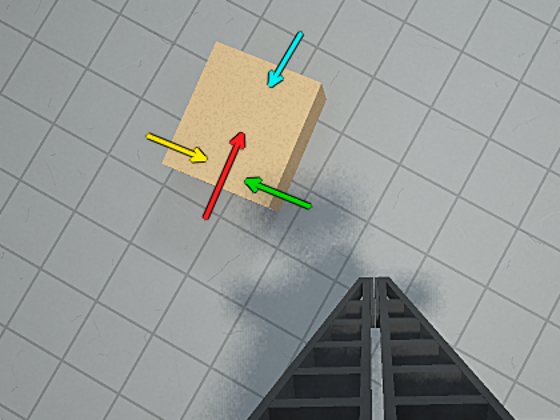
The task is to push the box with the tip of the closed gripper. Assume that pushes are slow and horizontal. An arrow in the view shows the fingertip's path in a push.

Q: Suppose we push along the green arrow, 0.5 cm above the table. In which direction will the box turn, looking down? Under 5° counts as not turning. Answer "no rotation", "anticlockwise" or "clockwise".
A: clockwise
